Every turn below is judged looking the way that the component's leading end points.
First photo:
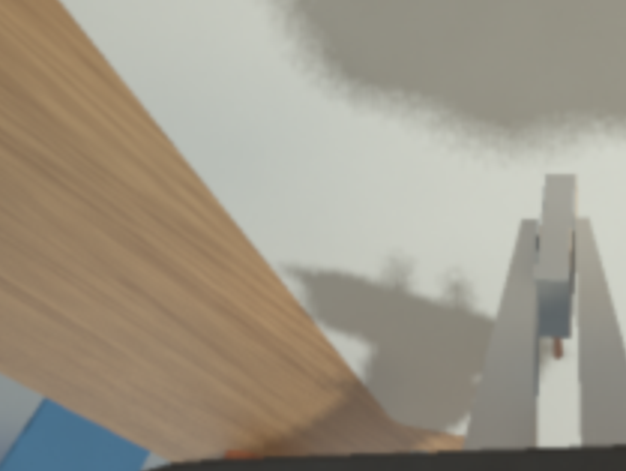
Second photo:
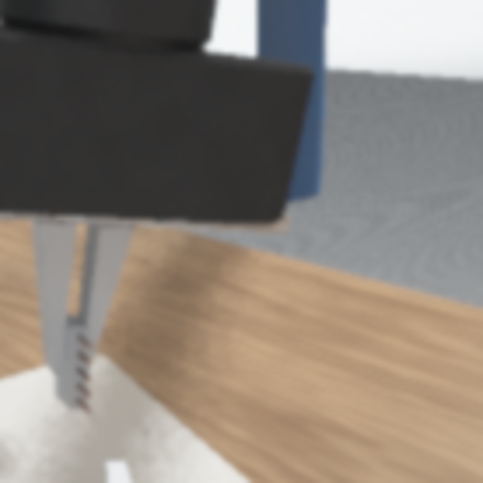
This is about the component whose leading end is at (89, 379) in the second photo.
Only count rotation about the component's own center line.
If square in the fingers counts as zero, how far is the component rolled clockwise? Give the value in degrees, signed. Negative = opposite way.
4
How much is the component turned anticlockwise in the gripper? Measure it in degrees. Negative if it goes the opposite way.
-4
